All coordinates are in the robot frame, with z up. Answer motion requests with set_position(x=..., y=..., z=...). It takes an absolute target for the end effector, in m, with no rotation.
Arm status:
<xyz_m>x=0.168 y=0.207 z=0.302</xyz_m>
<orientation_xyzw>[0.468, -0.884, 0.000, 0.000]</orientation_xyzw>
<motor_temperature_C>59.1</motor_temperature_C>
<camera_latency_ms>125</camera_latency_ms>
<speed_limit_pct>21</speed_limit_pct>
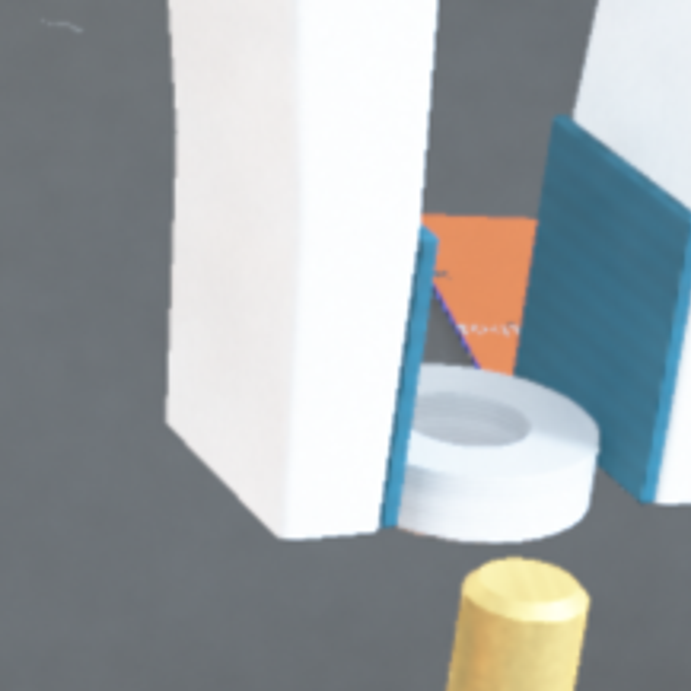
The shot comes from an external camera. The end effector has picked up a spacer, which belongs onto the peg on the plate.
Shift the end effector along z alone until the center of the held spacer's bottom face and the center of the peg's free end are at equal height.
set_position(x=0.168, y=0.207, z=0.293)
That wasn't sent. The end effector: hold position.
set_position(x=0.168, y=0.207, z=0.302)
